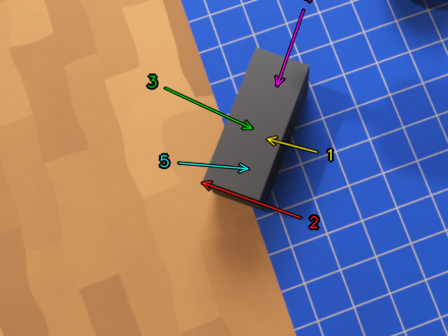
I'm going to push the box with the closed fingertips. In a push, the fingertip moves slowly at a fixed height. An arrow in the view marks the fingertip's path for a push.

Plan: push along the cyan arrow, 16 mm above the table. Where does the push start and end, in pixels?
From (178, 162) to (247, 168)

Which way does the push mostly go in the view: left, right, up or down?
right

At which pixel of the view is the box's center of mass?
(260, 131)

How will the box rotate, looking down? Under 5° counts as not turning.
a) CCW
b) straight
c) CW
a
